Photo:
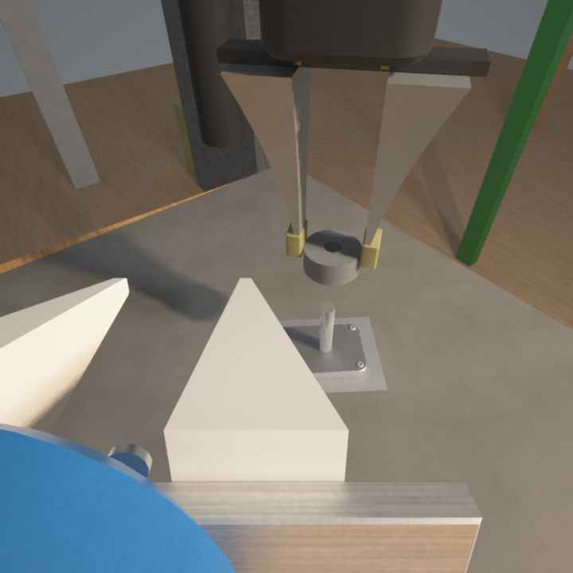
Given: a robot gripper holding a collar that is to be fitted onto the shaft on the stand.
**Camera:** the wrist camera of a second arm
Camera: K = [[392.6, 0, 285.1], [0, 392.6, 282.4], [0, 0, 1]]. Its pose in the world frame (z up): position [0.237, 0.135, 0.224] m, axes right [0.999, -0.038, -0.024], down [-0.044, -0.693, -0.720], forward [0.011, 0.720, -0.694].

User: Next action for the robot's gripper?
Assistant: It's lined up and straight, so guide it straight on.
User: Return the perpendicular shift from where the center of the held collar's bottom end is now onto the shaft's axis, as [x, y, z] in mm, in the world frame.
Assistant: [0.1, 0.2, 0.0]
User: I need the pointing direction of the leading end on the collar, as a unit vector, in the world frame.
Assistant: [0.00, 0.00, -1.00]
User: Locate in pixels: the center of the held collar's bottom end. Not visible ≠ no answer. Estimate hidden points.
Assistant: [331, 266]
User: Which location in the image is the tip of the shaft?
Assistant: [328, 307]
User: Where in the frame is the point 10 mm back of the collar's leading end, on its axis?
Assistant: [332, 254]
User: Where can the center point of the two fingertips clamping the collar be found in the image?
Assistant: [332, 252]
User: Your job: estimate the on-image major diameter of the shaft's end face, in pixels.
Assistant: 14
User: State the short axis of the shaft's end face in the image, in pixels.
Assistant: 10
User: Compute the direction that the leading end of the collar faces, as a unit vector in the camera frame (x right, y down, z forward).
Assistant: [0.02, 0.72, 0.69]
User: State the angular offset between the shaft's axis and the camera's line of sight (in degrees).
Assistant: 43
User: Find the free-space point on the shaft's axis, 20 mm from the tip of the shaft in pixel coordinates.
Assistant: [329, 287]
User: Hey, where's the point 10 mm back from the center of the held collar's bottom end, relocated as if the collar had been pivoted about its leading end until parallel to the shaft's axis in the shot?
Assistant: [332, 254]
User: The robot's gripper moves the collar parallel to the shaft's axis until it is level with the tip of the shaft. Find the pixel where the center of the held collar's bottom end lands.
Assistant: [328, 307]
